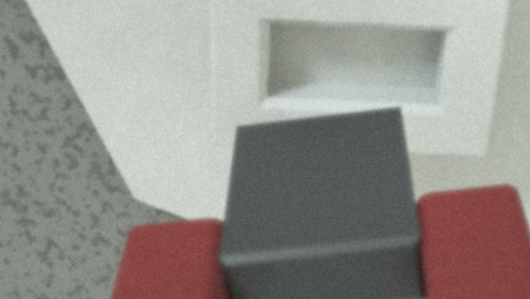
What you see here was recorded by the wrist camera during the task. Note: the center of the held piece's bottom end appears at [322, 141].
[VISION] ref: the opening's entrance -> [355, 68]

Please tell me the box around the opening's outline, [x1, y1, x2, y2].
[266, 26, 447, 108]

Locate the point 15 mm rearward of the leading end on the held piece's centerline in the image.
[323, 214]

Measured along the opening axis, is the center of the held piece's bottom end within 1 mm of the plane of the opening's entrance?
no

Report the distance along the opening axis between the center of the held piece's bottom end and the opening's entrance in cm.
0.92 cm

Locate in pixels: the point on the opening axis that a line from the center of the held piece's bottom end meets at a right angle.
[356, 103]

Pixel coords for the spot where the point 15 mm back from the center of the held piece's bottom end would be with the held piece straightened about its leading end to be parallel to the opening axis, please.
[320, 214]

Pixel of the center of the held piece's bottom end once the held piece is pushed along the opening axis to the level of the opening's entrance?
[323, 104]

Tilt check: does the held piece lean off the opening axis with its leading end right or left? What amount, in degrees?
1° left

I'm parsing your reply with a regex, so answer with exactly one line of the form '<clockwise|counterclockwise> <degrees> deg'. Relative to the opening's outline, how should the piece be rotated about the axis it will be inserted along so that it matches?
clockwise 10 deg

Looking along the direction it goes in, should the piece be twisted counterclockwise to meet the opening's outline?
No.

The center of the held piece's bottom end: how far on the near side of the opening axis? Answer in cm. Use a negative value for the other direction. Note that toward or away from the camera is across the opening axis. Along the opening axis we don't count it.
-0.50

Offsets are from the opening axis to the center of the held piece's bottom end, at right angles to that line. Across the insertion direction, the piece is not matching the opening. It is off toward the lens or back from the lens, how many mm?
Back from the lens, 5.0 mm.

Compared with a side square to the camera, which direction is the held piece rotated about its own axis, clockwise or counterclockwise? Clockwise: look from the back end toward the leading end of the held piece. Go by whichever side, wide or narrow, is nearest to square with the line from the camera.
counterclockwise

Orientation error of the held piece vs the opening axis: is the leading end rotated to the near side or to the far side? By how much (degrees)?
0°

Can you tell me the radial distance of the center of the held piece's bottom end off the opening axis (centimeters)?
0.63
